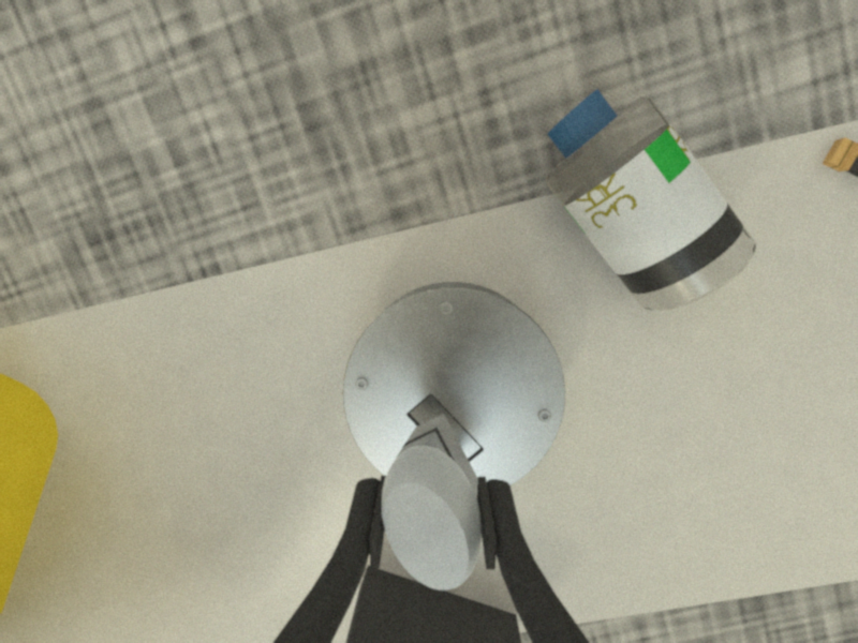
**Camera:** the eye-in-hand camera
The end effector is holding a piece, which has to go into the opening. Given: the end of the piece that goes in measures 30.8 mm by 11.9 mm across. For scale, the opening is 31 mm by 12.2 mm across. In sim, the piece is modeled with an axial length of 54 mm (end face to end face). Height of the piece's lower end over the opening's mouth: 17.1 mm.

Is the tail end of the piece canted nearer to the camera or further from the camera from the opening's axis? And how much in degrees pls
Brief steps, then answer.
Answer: Tip at [449, 456]
50 mm back along its center line: [427, 528]
If it were straight, that would be at [450, 553]
The difference has a component of 22.9 px nearer to the camera
At about 3.53 px/mm, that's 22.9 / 3.53 = 6.5 mm
Its tail end leans asin(6.5 / 50) = 7° that way, so its tip points further from the camera
Answer: Nearer, 7 degrees
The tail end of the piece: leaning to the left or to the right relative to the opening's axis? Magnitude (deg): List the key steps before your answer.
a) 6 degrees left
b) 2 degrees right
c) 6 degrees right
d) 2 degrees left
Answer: Tip at [449, 456]
50 mm back along its center line: [427, 528]
If it were straight, that would be at [450, 553]
The difference has a component of 22.3 px to the left
At about 3.96 px/mm, that's 22.3 / 3.96 = 5.6 mm
Its tail end leans asin(5.6 / 50) = 6° that way, so its tip points to the right
Answer: a
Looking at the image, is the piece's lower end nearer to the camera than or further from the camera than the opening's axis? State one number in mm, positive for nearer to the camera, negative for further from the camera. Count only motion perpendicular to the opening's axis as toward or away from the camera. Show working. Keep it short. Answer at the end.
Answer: Tip at [449, 456], opening at [445, 432]
Gap along the axis ≈ 17.1 mm
Pushed straight in, it lands at [449, 435]
Its miss has a component of 3.7 px further from the camera
Scale that way ≈ 2.28 px/mm
Offset = 3.7 / 2.28 = 1.6 mm
Answer: -1.6
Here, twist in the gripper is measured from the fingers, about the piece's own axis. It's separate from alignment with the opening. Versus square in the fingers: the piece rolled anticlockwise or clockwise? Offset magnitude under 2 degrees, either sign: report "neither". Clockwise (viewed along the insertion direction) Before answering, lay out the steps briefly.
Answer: Across its tip, its midline runs from [436, 462] to [462, 449]
Square in the fingers, that would run from [434, 455] to [464, 457]
So it's rolled about 29° anticlockwise
Answer: Anticlockwise
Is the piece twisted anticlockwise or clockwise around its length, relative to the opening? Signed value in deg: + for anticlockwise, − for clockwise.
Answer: -13
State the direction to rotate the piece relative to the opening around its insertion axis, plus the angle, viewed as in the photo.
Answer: counterclockwise, 13°
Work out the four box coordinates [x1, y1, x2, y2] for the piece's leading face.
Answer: [417, 414, 481, 497]
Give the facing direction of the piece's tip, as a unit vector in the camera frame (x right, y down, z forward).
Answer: [0.16, -0.04, 0.99]
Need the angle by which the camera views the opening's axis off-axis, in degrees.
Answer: 25 degrees
